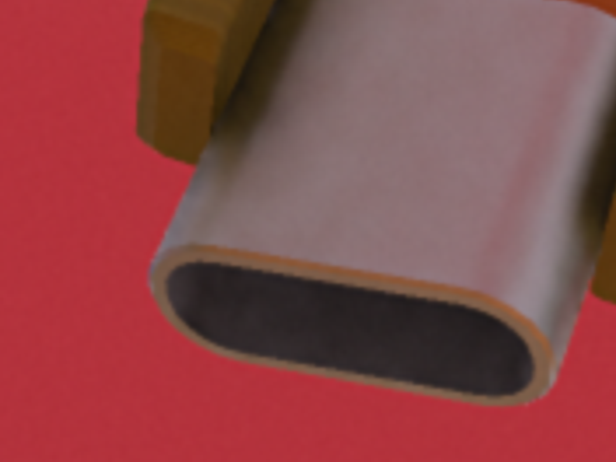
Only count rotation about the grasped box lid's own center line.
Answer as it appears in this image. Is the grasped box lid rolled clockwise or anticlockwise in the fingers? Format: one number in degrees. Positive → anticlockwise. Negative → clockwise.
15
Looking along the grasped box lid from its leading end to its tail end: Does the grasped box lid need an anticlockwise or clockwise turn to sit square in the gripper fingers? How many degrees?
15° clockwise
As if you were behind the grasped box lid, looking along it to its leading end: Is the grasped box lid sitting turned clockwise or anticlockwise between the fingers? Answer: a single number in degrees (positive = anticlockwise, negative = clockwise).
-15
